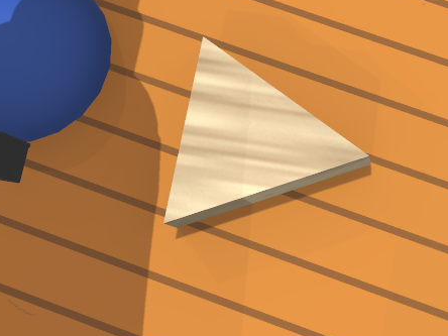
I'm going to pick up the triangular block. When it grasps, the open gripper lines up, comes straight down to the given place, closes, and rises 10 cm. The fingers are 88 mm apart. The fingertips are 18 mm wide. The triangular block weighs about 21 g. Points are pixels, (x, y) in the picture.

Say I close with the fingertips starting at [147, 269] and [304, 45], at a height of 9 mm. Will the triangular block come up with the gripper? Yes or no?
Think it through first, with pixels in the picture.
Way in: clear.
The fingers overlap it by 11 mm from their tips.
Width at the pads: 54 mm
Once gripped, the pads press on it head-on.
Weight: about 21 g
Center of mass: [249, 141], 9 mm horizontally from the middle of where it's gripped
The pads can hold that.
Answer: Yes
